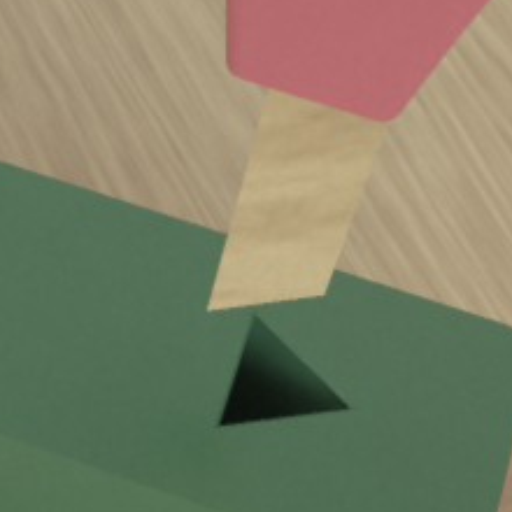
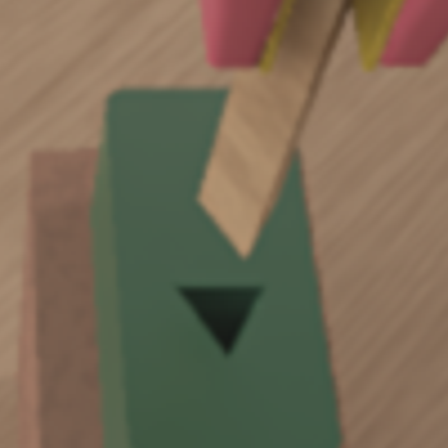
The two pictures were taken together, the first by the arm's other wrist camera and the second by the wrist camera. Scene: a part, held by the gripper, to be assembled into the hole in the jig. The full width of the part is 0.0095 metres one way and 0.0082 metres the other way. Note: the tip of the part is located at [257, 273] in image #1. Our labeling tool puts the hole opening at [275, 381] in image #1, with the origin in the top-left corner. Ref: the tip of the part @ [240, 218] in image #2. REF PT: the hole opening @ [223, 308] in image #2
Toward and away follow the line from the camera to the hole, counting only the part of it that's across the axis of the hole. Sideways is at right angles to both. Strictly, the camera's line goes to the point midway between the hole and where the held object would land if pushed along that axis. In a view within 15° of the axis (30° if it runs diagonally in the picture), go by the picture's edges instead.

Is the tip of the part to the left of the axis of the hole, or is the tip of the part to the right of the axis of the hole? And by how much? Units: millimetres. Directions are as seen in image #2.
Left, 1.6 mm
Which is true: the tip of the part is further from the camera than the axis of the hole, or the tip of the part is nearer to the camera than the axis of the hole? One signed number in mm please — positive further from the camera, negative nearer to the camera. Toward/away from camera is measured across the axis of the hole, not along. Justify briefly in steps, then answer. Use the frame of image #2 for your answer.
Image #2: bottom at [240, 218], hole at [223, 308]
Image #1: bottom at [257, 273], hole at [275, 381]
Let g be the gap along the axis, d the offset away from image #2's camera, and s the offset to the right in image #2
s ≈ -1.6 mm
In image #2 it looks 11.0 mm out along the axis: 0.46 g + 0.89 d + 0.01 s = 11.0
In image #1 it looks -4.3 mm across the axis (right is positive): -0.94 d + 0.34 s = -4.3
Solving: g = 16.2 mm, d = 4.0 mm
Final answer: 4.0
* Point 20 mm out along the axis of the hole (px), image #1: [318, 266]
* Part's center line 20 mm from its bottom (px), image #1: [300, 133]
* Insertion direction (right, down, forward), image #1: [0.03, 0.52, 0.85]
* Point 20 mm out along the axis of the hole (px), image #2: [249, 234]
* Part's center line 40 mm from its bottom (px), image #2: [313, 9]
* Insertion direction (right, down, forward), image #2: [0.02, 0.52, 0.85]
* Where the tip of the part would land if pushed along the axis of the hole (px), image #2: [219, 279]
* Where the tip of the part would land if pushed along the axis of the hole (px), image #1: [227, 364]
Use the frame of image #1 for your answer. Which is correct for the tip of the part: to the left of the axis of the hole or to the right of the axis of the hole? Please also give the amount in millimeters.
Left, 4.3 mm
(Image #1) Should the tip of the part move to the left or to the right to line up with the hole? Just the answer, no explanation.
Right
